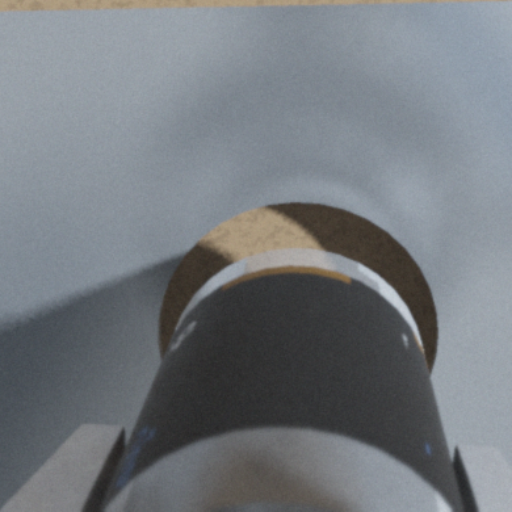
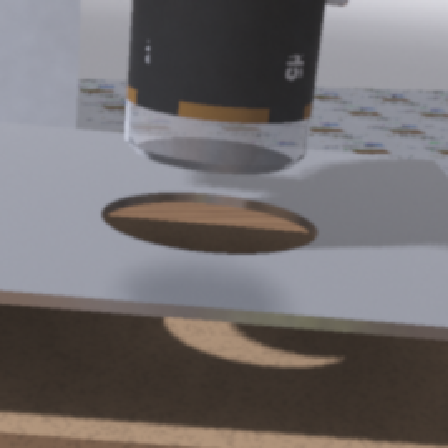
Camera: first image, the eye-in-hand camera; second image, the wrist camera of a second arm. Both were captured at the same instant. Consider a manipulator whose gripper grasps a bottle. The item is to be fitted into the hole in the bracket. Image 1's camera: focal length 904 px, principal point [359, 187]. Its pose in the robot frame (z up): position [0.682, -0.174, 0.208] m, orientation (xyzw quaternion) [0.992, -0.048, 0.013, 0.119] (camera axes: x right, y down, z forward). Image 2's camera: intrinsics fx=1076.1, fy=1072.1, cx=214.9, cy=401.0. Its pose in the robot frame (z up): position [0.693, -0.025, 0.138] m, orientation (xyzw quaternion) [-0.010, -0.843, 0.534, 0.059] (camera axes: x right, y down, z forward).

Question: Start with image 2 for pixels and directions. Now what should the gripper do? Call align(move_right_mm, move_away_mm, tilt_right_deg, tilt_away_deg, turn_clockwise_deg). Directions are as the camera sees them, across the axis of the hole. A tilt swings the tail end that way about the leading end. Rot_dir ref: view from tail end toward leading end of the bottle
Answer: align(0.2, 1.9, 0, 0, 0)
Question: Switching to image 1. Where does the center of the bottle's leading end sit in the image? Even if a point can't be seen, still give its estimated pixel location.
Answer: [297, 363]
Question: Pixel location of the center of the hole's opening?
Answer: [299, 337]
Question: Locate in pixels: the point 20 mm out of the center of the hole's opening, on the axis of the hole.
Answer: [294, 399]
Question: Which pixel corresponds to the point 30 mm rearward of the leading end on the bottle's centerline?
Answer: [288, 487]
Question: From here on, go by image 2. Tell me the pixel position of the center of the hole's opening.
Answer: [209, 220]
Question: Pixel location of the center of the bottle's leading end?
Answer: [214, 154]
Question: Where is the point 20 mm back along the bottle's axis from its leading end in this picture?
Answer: [225, 42]
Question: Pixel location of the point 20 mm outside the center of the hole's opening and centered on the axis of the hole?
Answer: [219, 115]
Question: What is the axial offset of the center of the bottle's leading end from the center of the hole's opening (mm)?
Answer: 13.2 mm
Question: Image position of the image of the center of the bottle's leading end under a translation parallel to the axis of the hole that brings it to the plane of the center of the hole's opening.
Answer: [208, 223]
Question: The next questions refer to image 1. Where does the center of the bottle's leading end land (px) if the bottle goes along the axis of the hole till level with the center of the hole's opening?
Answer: [300, 325]
